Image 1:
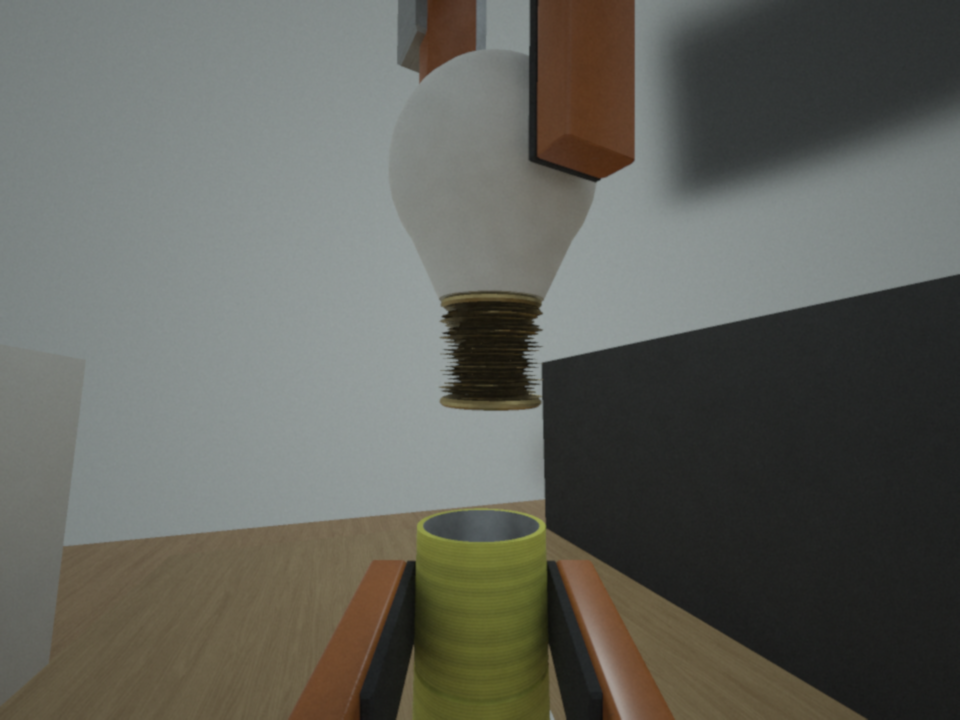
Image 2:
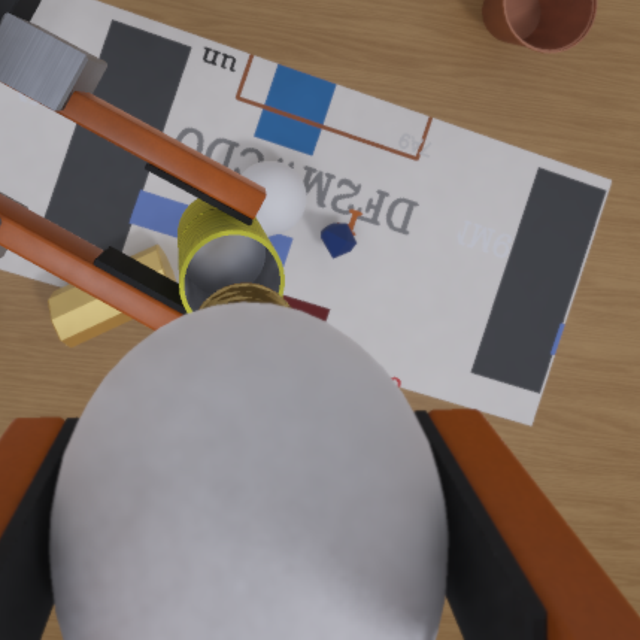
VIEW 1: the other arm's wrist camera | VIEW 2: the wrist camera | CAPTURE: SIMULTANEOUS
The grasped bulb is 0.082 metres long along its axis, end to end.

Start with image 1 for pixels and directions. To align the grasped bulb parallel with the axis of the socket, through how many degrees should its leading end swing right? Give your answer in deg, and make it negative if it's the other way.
0.7
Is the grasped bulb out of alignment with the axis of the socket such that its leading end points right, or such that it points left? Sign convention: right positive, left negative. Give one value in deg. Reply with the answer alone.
-0.7
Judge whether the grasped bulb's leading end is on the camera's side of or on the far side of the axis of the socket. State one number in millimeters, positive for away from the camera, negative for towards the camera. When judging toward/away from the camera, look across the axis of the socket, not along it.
1
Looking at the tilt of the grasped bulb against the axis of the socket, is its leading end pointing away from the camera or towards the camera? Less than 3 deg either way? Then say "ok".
Away
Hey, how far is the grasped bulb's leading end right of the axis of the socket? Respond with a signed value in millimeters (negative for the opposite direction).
2
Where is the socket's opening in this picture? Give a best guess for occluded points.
[481, 523]
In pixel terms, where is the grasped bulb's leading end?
[490, 405]
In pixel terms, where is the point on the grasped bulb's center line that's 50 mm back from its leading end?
[492, 204]
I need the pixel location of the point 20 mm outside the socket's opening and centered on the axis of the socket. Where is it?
[481, 436]
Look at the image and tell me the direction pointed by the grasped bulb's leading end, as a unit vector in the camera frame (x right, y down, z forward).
[-0.01, 1.00, -0.02]
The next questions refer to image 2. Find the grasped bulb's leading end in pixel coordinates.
[245, 335]
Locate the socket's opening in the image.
[232, 282]
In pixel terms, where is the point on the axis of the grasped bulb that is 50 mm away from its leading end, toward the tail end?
[247, 471]
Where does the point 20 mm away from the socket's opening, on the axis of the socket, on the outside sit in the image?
[241, 311]
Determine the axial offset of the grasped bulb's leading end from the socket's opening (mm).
27 mm
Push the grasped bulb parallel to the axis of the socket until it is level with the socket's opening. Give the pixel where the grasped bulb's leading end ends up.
[233, 291]
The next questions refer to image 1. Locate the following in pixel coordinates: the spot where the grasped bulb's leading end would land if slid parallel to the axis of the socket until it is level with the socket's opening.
[490, 522]
